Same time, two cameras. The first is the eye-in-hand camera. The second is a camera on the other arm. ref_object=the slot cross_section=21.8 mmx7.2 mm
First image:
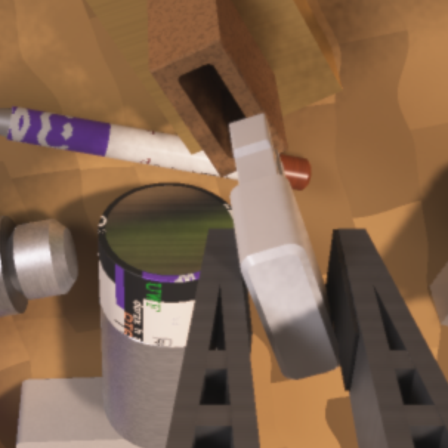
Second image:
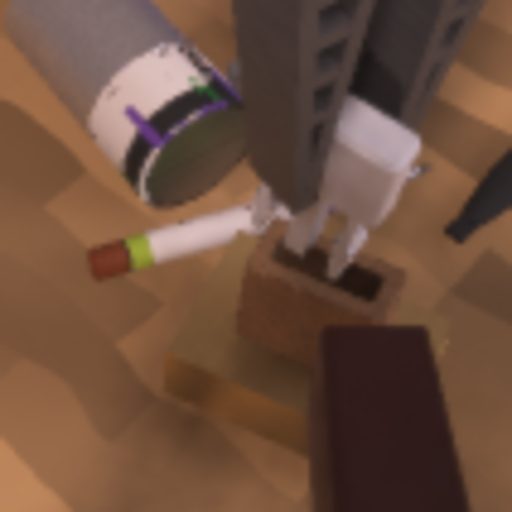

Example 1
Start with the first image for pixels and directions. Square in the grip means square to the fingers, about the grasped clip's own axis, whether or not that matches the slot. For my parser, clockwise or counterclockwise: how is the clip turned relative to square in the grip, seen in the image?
counterclockwise
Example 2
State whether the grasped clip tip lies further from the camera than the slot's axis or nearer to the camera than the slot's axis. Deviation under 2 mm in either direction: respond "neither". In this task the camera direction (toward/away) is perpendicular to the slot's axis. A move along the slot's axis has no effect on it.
Further
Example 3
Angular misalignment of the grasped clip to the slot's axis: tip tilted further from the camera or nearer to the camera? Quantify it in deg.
7 degrees further
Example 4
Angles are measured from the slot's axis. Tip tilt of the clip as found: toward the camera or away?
As found, the tip is tilted 7° away from the camera.
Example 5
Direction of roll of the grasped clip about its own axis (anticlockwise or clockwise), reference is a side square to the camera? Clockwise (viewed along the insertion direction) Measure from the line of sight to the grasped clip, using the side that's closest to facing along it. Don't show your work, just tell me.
Anticlockwise
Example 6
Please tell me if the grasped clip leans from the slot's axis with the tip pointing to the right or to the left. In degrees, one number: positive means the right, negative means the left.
-1
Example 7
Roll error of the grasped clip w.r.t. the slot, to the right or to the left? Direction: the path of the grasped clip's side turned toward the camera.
Right
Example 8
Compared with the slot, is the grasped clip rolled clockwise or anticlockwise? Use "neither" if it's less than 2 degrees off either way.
Clockwise
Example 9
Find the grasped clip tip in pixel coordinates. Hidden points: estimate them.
(262, 162)
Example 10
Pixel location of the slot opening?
(220, 112)
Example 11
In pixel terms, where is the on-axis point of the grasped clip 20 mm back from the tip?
(276, 230)
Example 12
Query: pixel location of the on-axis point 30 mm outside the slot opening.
(233, 225)
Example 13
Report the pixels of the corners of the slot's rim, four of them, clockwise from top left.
(175, 77), (211, 61), (264, 145), (229, 160)
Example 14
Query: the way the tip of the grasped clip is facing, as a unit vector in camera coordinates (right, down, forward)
[-0.02, -0.51, 0.86]
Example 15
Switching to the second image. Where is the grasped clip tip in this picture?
(301, 240)
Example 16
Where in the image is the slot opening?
(327, 267)
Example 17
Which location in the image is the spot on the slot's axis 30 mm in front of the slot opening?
(348, 172)
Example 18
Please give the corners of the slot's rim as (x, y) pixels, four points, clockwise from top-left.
(283, 233), (386, 276), (373, 304), (268, 259)
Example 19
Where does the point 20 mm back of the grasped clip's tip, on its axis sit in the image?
(321, 183)
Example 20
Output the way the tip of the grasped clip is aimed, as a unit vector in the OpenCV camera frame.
[-0.10, 0.58, 0.81]
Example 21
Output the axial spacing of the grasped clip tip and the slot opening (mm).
12
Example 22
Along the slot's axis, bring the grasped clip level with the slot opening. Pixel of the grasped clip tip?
(294, 276)
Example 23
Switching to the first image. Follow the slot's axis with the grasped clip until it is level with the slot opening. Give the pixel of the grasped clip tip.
(256, 120)
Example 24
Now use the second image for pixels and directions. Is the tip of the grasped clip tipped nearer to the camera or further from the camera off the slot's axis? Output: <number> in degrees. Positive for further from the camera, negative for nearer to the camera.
5
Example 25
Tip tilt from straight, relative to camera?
5° away from the camera.
